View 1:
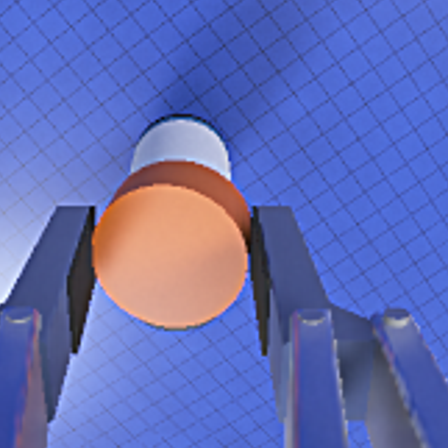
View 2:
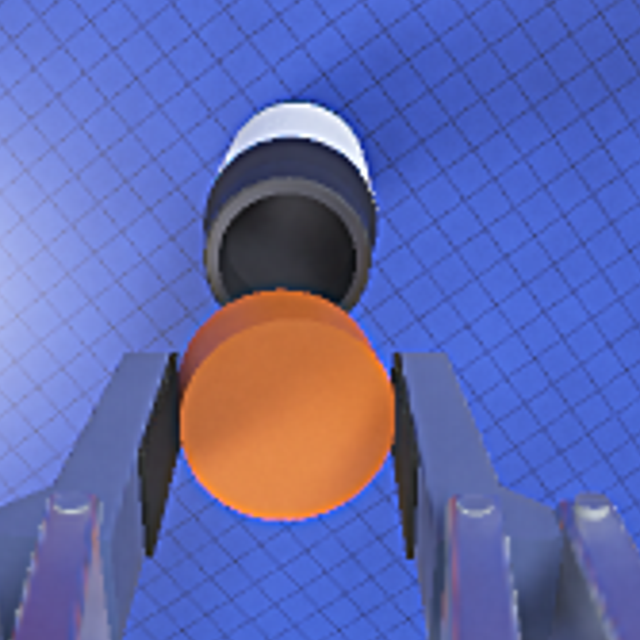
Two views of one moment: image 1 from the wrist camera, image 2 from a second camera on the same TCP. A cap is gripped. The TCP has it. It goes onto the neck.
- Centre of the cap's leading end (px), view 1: [179, 228]
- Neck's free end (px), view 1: [175, 284]
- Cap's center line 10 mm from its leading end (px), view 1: [173, 245]
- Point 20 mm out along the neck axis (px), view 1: [173, 322]
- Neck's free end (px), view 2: [287, 261]
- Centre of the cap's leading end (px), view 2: [278, 386]
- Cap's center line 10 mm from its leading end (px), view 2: [284, 407]
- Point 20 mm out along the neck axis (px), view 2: [284, 291]
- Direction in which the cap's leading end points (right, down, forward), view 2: [-0.14, -0.32, 0.94]
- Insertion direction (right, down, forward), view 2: [0.00, -0.33, 0.94]
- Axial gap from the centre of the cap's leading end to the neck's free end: 9.2 mm
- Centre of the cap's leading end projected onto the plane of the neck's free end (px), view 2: [279, 368]
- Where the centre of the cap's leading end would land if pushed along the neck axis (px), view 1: [180, 213]
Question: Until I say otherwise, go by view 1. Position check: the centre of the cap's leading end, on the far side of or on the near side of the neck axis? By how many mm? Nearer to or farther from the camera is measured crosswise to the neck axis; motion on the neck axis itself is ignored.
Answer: Near side, 21.3 mm
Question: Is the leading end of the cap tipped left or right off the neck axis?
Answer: Right
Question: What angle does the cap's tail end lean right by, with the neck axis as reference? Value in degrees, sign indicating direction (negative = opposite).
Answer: -8.0
